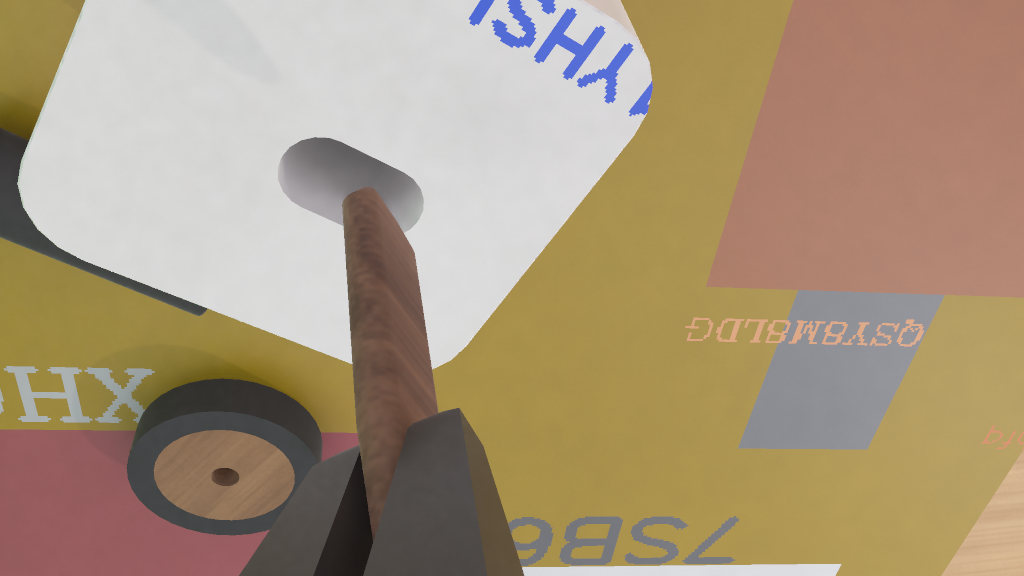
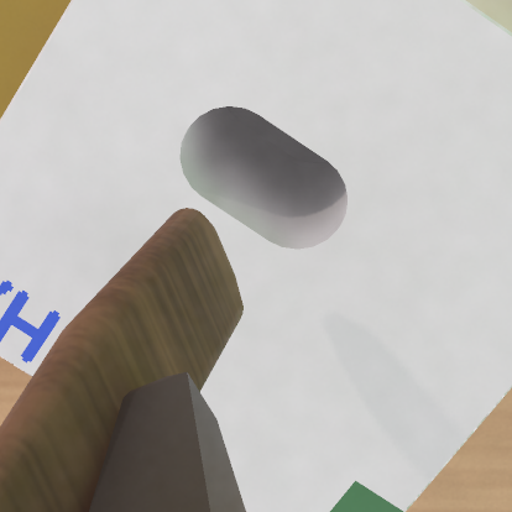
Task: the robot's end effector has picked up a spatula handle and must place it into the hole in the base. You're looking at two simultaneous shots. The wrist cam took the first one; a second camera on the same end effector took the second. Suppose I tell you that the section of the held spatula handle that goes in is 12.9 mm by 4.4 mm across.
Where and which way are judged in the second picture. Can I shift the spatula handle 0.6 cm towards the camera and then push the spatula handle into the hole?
No. Tilt the spatula handle's back end 5.1° right, pivoting on its leading end. Twist it 33.4° counterclockwise, as seen from its back end. Then make that move, and slide it straight in.

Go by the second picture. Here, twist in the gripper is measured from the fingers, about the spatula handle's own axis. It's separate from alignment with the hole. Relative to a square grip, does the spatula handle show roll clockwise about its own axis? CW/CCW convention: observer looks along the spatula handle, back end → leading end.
yes
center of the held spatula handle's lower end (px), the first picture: x=377, y=211
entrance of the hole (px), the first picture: x=352, y=189
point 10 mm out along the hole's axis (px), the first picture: x=349, y=233
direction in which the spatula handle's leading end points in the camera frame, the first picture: [-0.17, -0.66, 0.73]
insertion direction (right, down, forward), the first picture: [-0.10, -0.62, 0.78]
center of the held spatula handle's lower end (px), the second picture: x=213, y=256
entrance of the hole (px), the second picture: x=263, y=178
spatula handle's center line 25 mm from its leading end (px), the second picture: x=149, y=345
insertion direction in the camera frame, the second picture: [0.10, -0.33, 0.94]
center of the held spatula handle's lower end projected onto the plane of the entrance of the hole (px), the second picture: x=229, y=218
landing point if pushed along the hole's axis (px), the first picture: x=378, y=157
